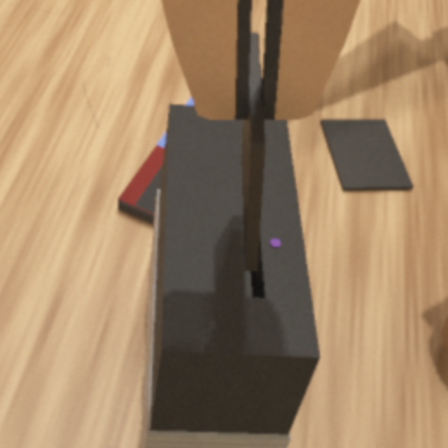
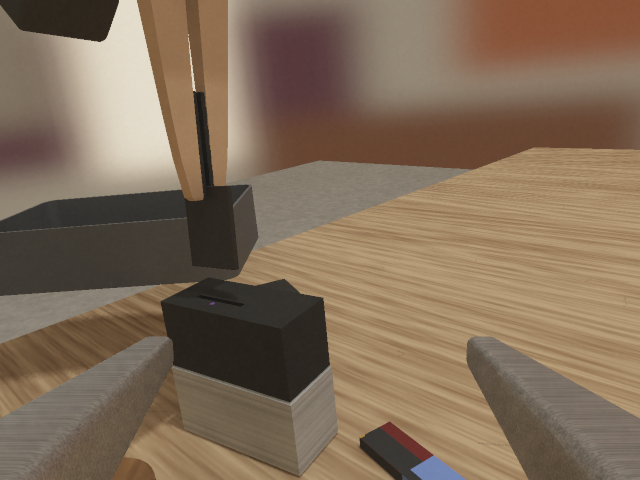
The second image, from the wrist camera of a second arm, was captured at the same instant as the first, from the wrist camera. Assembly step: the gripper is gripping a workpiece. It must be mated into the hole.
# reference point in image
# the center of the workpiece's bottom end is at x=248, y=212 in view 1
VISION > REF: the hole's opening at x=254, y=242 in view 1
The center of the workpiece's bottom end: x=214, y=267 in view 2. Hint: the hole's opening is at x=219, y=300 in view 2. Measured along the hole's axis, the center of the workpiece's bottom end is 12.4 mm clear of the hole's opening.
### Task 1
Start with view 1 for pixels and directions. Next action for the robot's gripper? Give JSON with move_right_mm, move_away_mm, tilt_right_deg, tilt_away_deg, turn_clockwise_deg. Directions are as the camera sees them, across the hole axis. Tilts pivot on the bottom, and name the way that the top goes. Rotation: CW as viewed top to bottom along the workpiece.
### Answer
{"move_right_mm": 2.3, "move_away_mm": 3.6, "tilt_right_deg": 6, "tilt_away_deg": 5, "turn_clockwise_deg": -1}
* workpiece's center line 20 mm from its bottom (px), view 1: x=252, y=137
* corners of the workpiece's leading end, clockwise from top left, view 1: x=241, y=160, x=252, y=160, x=257, y=271, x=244, y=271
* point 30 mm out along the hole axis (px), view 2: x=207, y=227
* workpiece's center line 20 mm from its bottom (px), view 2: x=209, y=217
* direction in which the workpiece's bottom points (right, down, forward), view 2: [0.07, 0.98, 0.17]
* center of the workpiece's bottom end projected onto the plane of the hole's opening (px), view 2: x=219, y=296
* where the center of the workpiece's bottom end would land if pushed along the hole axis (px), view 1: x=239, y=254
